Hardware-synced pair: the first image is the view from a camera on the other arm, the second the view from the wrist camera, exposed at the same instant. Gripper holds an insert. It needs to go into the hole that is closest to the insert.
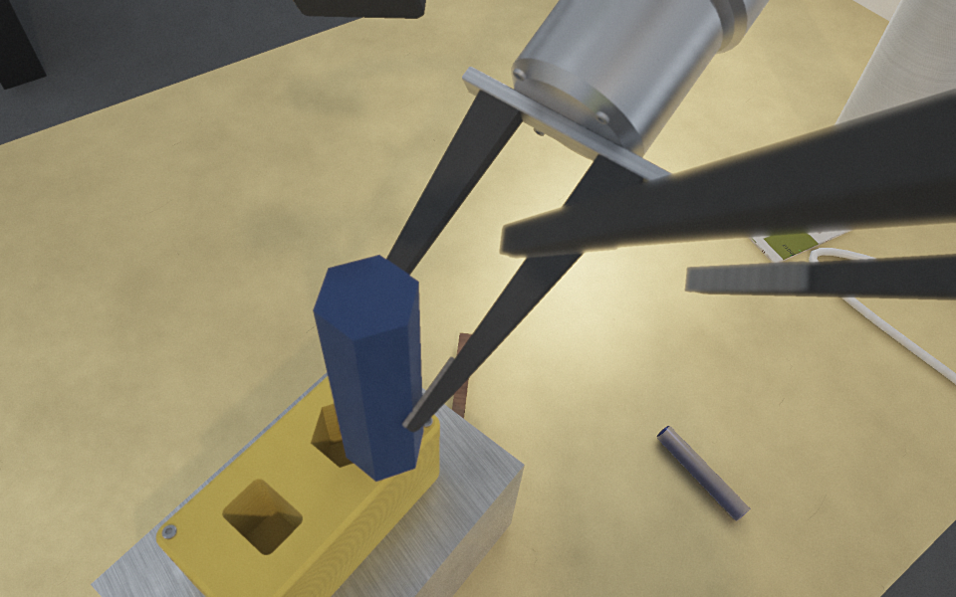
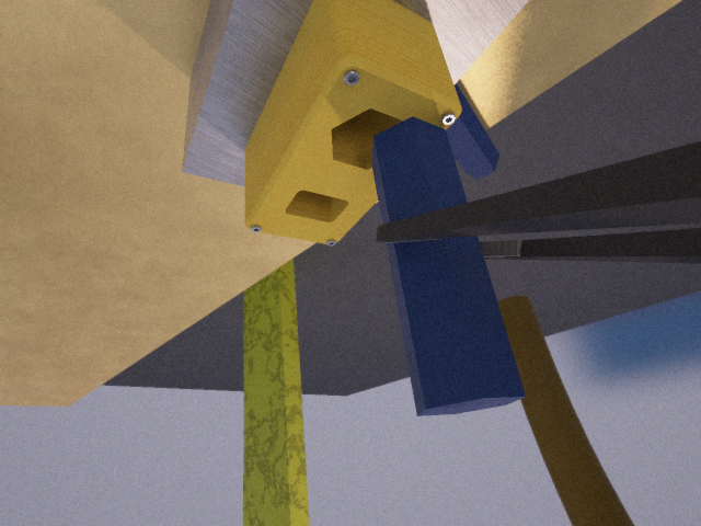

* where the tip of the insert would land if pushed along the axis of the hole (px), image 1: [385, 445]
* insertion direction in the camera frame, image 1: [-0.05, 0.60, 0.80]
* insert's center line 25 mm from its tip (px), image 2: [419, 198]
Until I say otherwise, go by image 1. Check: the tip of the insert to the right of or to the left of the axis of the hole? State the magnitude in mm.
12.8 mm right
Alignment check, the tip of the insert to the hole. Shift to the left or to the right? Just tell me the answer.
left
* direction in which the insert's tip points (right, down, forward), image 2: [-0.12, -0.88, 0.45]
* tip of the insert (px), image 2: [407, 147]
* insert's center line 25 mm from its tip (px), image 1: [381, 414]
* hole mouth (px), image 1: [350, 430]
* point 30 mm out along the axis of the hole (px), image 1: [343, 393]
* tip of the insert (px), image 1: [385, 444]
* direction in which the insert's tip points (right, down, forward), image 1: [-0.05, 0.60, 0.80]
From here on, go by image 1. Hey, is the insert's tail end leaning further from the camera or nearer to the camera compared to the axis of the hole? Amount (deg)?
0°
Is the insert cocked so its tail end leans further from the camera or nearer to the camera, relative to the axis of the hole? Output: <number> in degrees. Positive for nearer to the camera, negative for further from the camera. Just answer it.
0
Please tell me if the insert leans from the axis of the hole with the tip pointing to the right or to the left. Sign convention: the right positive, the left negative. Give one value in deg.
0
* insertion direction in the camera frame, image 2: [-0.12, -0.88, 0.46]
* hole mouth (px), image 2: [368, 141]
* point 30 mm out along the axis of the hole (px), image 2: [380, 205]
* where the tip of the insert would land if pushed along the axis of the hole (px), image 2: [406, 145]
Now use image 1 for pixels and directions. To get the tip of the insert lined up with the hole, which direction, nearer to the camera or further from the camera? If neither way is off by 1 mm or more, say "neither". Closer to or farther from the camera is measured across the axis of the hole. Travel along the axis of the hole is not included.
further
